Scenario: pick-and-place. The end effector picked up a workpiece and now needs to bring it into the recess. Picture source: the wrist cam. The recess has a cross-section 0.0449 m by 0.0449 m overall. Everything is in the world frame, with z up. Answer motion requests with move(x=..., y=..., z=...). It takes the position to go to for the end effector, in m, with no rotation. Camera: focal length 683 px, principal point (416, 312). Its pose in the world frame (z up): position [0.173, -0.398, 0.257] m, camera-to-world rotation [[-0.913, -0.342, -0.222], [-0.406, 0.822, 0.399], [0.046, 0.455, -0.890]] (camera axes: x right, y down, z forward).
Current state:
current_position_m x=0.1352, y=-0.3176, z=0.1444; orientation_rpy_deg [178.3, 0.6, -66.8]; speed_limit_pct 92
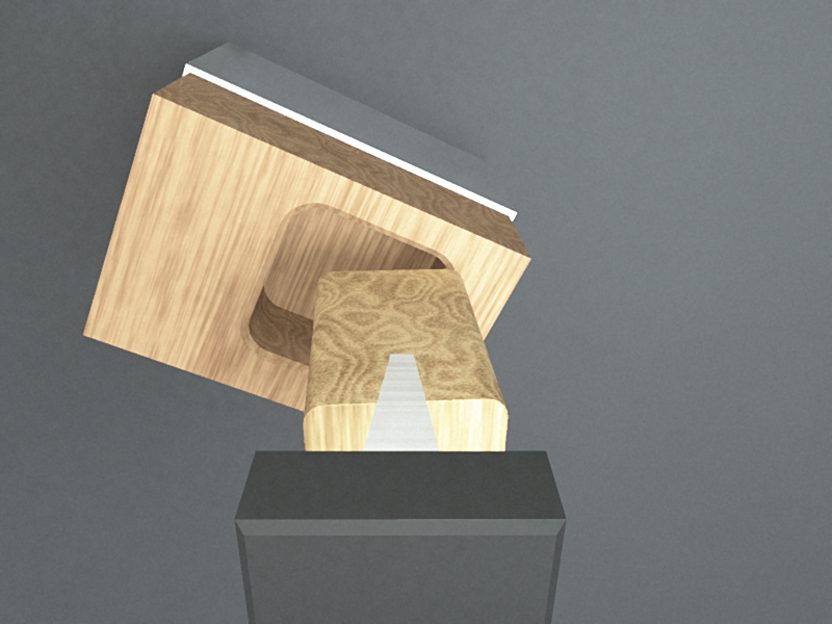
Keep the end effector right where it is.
move(x=0.1352, y=-0.3176, z=0.1444)
